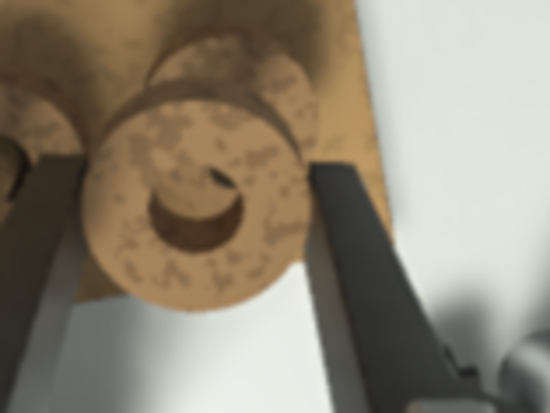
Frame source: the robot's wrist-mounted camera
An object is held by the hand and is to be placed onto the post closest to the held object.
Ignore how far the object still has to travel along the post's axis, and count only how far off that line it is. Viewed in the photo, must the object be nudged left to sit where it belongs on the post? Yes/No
No
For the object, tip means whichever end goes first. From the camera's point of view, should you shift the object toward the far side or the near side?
The far side
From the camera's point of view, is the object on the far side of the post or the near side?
The near side
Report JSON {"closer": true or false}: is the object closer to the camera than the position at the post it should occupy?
{"closer": true}
